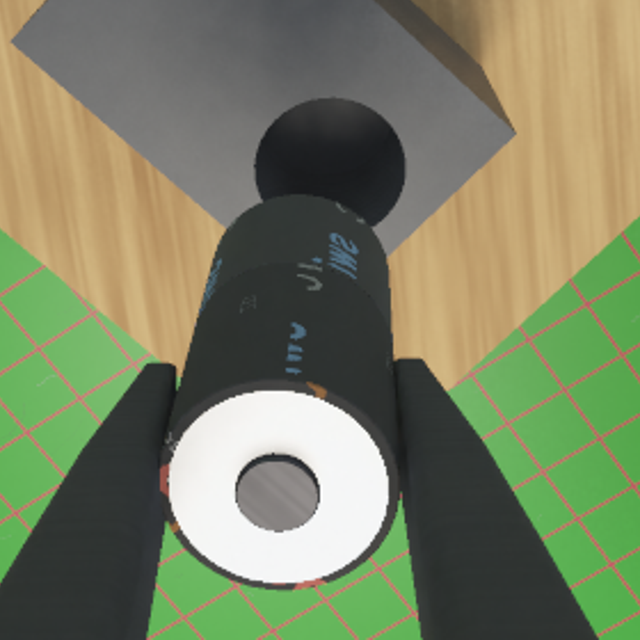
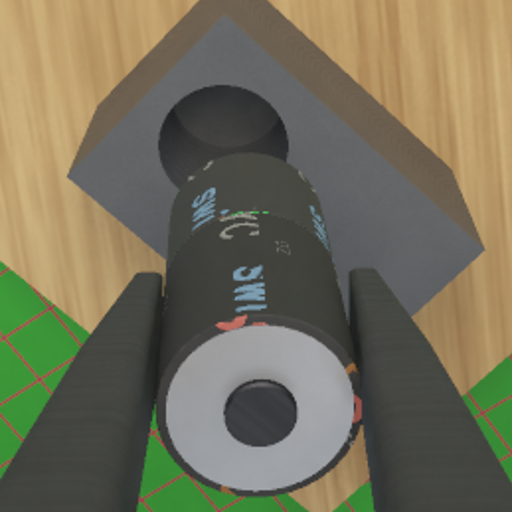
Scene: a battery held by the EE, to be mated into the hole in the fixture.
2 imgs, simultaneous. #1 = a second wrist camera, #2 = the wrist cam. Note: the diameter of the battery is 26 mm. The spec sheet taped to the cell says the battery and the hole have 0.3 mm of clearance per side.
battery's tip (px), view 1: [300, 276]
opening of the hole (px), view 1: [330, 169]
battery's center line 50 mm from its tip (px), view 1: [277, 489]
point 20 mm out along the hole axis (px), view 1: [333, 215]
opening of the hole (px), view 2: [223, 146]
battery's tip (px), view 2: [246, 223]
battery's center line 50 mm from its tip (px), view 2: [260, 409]
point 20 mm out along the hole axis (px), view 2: [219, 188]
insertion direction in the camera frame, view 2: [0.00, -0.24, 0.97]
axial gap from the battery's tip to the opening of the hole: 38 mm
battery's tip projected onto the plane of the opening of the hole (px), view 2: [249, 137]
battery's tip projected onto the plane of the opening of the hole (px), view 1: [299, 180]
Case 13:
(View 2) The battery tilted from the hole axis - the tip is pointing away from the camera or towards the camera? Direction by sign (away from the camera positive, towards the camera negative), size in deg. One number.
0
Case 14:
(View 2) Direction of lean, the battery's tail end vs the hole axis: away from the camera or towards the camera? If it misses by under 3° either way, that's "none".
none
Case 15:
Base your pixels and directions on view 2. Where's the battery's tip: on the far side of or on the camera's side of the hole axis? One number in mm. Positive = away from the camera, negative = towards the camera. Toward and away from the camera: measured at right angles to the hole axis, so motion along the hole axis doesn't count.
-2
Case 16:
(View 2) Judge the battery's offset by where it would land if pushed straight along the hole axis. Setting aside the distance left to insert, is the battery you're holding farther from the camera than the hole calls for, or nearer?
Nearer
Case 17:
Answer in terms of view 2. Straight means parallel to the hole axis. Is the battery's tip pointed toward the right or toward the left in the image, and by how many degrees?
Toward the left, 3°
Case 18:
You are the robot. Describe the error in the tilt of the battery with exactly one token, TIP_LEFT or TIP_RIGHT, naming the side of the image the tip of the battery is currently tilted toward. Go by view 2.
TIP_LEFT
